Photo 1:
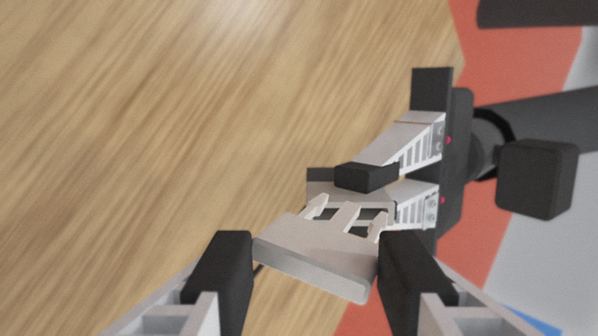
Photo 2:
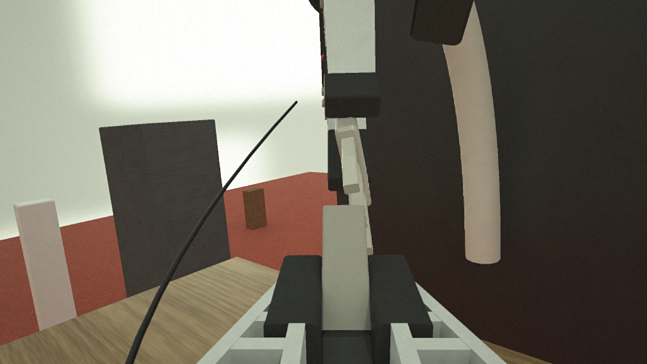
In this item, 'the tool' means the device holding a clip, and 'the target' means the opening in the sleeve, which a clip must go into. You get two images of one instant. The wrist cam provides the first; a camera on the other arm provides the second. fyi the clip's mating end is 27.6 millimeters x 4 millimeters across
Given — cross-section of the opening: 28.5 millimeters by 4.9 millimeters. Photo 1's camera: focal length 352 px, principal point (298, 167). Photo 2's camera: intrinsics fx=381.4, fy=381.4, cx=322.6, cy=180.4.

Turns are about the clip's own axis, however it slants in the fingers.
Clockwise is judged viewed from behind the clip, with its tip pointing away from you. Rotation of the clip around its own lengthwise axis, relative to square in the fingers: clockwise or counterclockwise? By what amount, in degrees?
11 deg clockwise
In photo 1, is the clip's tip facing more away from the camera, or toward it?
away
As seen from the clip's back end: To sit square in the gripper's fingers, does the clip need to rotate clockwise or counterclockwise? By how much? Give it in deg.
11 deg counterclockwise
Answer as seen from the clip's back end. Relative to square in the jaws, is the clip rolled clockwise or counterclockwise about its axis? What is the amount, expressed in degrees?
11 deg clockwise
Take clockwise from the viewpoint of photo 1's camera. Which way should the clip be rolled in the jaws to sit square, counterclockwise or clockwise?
counterclockwise
